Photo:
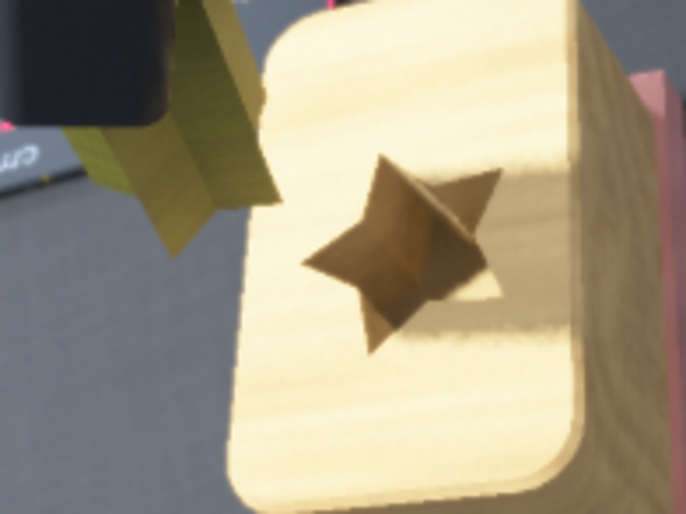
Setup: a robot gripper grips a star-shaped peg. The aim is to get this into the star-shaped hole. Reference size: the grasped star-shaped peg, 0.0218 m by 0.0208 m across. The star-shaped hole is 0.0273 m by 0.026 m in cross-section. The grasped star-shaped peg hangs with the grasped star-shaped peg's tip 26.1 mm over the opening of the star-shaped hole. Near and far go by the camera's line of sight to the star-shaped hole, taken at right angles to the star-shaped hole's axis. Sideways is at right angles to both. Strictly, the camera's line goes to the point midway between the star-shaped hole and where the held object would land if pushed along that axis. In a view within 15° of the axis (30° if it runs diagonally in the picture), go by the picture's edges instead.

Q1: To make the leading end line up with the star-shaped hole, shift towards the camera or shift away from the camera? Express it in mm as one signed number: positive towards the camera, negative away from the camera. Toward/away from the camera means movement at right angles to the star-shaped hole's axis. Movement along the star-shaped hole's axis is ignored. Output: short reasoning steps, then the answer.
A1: Leading end at (193, 164), star-shaped hole at (409, 245)
Gap along the axis ≈ 26.1 mm
Pushed straight in, it lands at (298, 274)
Its miss has a component of 53.7 px away from the camera
Scale that way ≈ 6.8 px/mm
Offset = 53.7 / 6.8 = 7.9 mm
Final answer: 7.9
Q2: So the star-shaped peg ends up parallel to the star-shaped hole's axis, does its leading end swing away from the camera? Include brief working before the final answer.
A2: Leading end at (193, 164)
10 mm back along its center line: (174, 124)
If it were straight, that would be at (149, 117)
The difference has a component of 18.7 px towards the camera
At about 6.65 px/mm, that's 18.7 / 6.65 = 2.8 mm
Its rear end leans asin(2.8 / 10) = 16° that way, so its leading end points away from the camera
Final answer: No
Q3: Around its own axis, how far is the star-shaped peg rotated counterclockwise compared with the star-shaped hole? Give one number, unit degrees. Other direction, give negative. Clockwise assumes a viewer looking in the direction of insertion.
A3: 10
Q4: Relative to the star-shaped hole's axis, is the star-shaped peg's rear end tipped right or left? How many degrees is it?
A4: Right, 9°
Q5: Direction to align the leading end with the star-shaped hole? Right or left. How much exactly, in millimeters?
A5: Right, 11.9 mm
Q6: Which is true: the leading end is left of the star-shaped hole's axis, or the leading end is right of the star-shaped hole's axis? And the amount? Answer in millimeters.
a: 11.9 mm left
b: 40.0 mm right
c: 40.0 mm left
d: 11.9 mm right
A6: a
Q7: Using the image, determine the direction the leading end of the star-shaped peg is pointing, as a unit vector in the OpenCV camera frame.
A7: [0.24, 0.52, 0.82]
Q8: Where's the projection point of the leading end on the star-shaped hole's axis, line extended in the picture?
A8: (310, 130)
